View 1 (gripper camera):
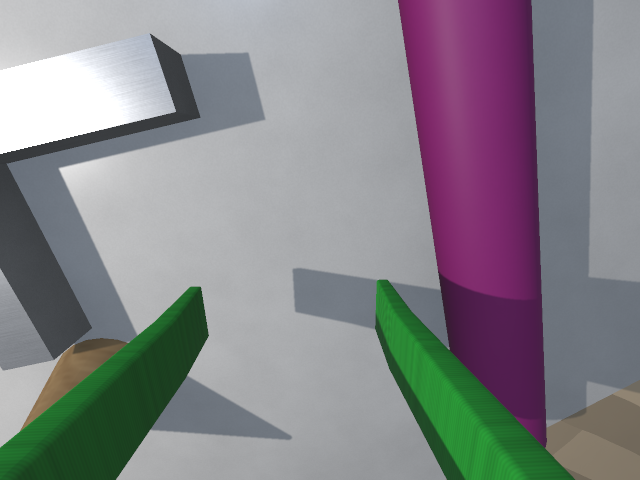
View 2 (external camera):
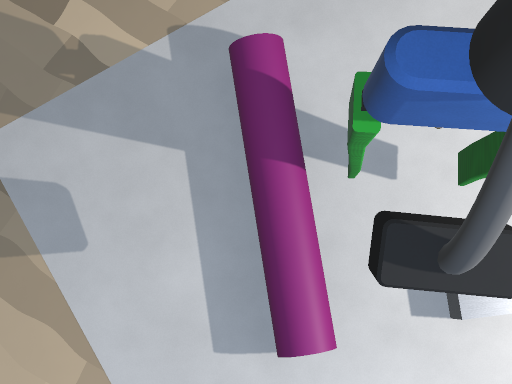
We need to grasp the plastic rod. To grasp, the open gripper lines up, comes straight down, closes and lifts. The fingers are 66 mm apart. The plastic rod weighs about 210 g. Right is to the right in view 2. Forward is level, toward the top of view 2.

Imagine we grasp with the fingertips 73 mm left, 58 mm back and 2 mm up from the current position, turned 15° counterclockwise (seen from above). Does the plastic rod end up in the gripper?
No.
